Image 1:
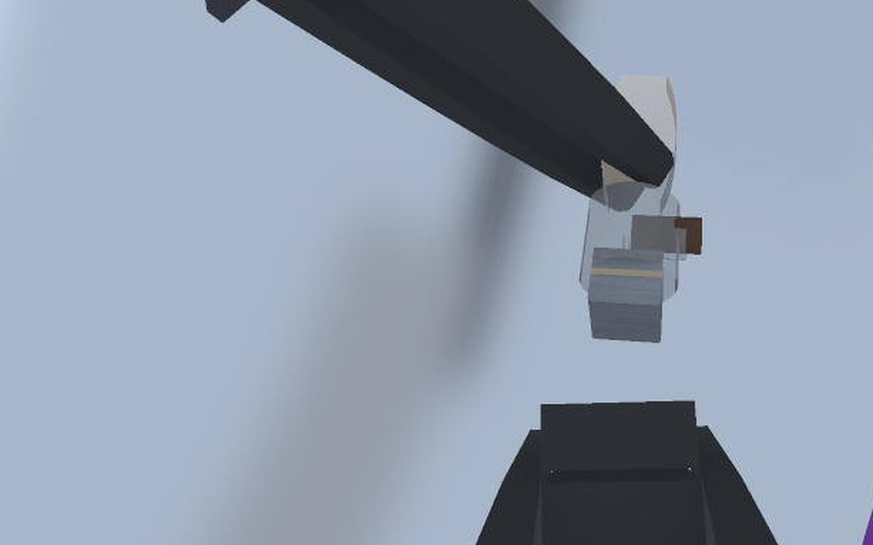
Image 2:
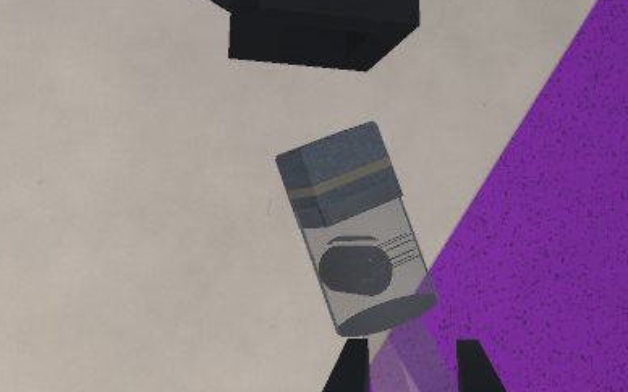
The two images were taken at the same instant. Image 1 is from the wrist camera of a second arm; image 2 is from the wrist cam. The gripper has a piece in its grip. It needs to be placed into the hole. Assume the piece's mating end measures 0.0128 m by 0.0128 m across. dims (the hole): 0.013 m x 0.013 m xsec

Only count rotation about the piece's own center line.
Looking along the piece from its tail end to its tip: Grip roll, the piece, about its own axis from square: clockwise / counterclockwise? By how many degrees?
26° clockwise

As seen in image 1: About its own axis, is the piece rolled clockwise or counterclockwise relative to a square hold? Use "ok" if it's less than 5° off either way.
counterclockwise
